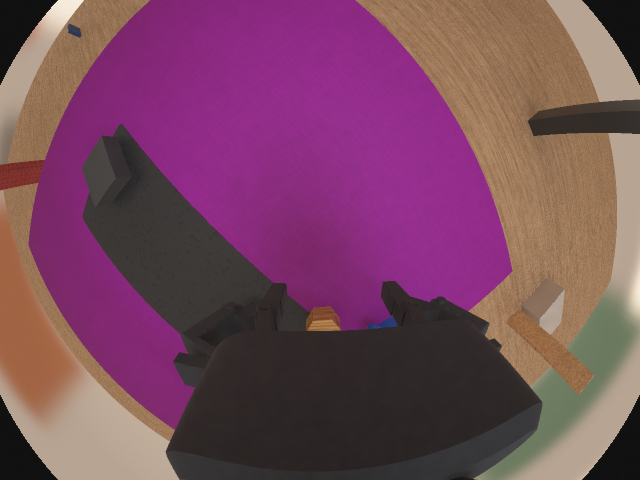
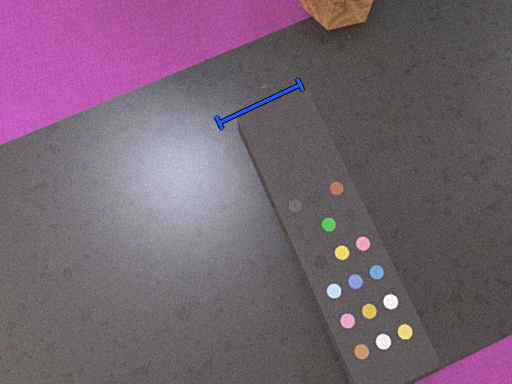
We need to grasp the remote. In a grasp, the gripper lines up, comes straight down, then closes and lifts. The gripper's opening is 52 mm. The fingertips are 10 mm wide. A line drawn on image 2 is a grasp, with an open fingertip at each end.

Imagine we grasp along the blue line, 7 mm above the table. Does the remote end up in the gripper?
No
